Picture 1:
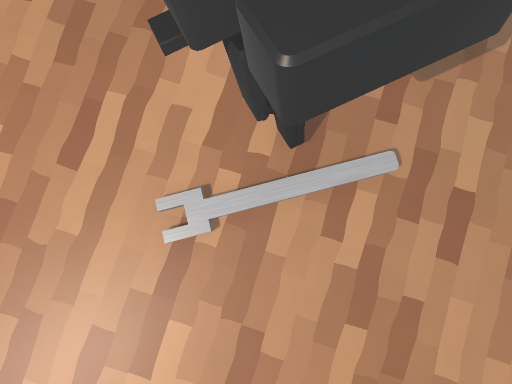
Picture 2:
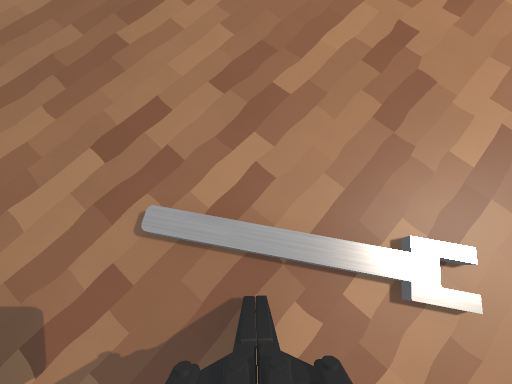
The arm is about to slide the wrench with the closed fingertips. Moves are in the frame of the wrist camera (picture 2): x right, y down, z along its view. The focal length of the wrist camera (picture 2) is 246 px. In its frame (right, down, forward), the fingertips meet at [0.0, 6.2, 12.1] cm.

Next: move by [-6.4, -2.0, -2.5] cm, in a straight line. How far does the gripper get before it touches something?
All the way

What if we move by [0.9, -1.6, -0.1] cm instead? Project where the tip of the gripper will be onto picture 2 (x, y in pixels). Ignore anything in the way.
[273, 287]

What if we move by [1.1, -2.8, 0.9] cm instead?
[277, 257]
